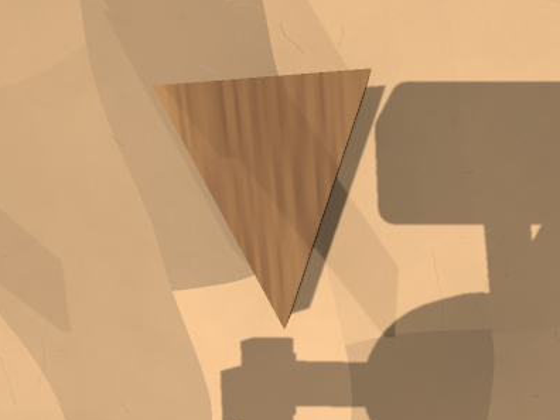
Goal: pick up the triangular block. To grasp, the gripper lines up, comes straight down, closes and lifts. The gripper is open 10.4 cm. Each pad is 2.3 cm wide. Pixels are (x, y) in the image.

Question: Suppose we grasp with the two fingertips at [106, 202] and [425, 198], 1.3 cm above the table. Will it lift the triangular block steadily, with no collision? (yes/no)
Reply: yes
